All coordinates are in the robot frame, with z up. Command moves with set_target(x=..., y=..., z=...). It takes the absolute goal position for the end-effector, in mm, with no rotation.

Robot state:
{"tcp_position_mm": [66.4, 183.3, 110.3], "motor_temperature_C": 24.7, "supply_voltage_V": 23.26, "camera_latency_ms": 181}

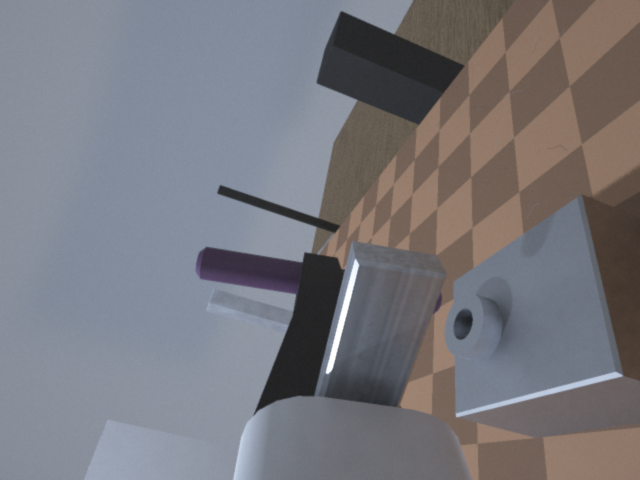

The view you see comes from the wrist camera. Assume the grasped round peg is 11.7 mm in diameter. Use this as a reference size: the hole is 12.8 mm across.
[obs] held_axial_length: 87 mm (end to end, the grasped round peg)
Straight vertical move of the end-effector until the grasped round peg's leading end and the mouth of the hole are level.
set_target(x=66.4, y=183.3, z=91.7)
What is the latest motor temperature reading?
24.7 C
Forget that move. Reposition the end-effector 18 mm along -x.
set_target(x=48.4, y=183.3, z=110.3)
